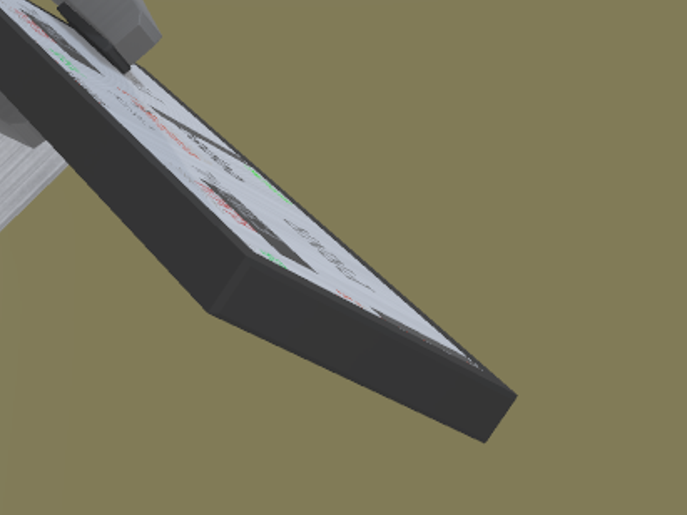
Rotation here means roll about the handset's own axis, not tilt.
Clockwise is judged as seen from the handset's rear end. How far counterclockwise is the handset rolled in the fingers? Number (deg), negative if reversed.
-17
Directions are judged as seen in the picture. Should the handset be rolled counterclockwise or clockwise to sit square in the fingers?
clockwise
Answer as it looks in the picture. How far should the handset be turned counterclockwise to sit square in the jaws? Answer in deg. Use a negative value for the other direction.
-17
